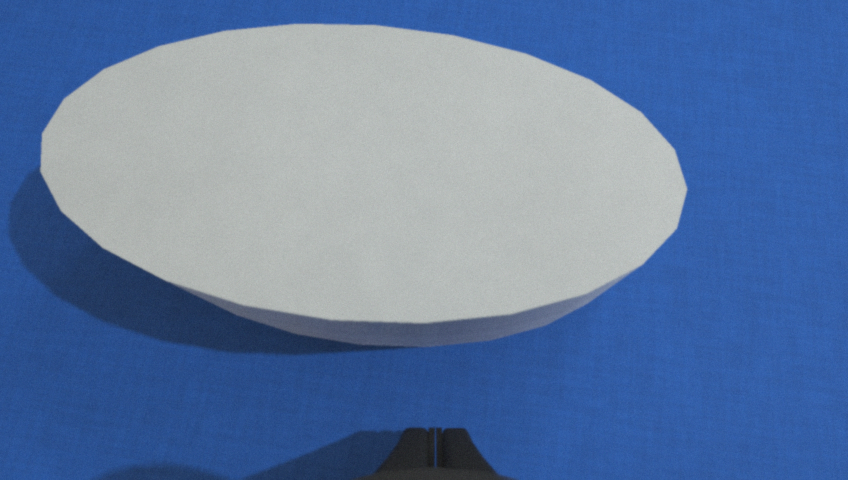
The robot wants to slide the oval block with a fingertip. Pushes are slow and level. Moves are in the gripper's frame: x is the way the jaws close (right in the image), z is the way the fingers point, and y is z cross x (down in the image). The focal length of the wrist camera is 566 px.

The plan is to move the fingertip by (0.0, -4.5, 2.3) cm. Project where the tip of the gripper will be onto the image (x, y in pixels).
(436, 238)

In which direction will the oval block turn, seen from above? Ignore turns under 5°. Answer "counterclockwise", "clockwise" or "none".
counterclockwise

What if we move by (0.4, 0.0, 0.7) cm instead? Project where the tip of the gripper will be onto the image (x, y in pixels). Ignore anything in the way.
(451, 429)
